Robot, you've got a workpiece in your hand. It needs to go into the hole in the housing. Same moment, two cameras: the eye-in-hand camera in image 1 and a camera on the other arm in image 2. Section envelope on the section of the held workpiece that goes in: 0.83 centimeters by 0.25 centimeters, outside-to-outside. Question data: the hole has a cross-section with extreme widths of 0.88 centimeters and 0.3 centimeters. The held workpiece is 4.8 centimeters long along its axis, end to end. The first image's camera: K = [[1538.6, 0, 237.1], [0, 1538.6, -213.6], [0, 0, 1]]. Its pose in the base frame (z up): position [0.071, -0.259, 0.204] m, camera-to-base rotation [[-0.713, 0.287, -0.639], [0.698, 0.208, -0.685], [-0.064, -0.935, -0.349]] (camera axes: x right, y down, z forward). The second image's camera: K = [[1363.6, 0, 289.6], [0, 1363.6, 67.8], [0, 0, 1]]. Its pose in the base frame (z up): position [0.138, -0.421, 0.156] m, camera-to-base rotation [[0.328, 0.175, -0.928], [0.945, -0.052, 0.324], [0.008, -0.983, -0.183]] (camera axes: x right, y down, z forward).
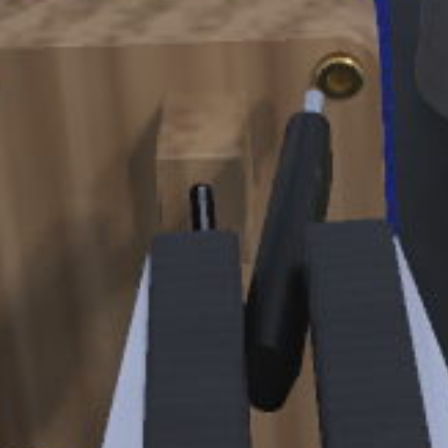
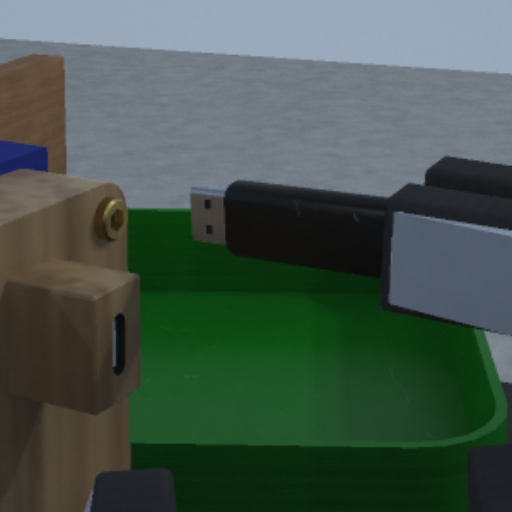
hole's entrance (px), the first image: [202, 212]
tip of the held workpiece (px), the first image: [316, 119]
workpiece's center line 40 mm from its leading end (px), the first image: [275, 326]
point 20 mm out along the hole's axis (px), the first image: [191, 318]
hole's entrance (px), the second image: [119, 344]
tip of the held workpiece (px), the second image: [195, 212]
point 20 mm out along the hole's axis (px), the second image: [246, 372]
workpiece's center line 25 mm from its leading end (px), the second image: [344, 232]
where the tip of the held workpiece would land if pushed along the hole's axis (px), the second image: [178, 209]
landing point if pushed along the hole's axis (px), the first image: [316, 106]
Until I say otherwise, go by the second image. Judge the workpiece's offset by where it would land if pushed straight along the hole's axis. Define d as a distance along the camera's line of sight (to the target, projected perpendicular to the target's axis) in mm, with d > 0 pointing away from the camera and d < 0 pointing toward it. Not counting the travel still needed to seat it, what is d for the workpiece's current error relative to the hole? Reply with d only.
8
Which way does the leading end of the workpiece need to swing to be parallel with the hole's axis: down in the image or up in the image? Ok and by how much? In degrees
up, 1°
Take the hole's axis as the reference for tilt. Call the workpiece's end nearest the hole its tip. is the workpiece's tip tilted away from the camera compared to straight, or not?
yes
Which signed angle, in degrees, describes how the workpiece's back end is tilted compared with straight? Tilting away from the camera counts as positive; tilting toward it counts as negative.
-7°
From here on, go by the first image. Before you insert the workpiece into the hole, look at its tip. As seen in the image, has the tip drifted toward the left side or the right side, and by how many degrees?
The right side, 6 degrees
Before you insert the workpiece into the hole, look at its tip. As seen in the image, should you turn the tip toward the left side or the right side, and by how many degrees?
The left side, 6 degrees
